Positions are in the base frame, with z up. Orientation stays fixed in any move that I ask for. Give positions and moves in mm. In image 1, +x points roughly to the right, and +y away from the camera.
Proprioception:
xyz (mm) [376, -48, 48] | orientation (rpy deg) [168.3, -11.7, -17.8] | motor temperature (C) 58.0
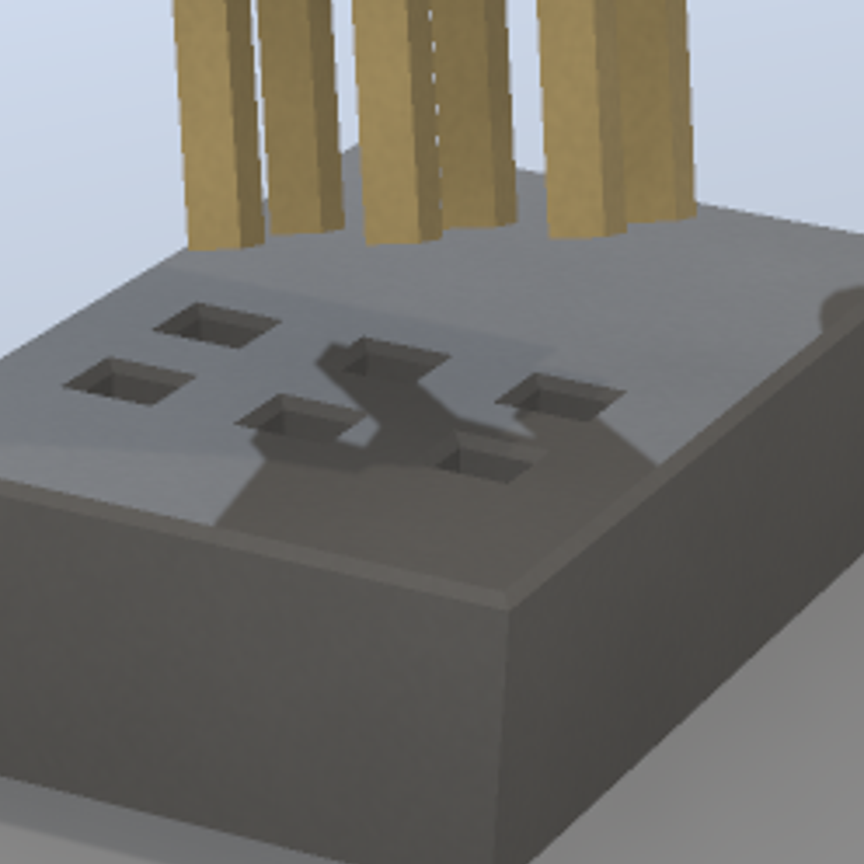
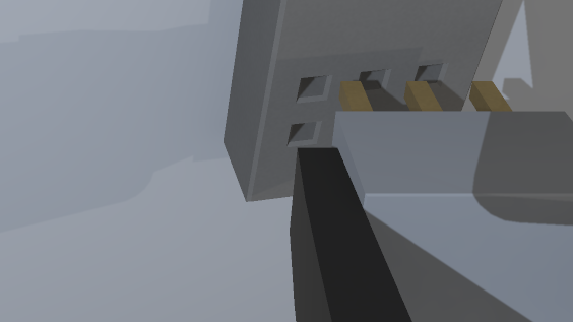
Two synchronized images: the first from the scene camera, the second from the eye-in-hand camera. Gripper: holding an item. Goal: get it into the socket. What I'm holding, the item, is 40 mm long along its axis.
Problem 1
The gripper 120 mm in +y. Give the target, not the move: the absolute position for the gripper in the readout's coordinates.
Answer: [376, 72, 48]
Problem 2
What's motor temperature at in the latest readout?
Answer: 58.0 C
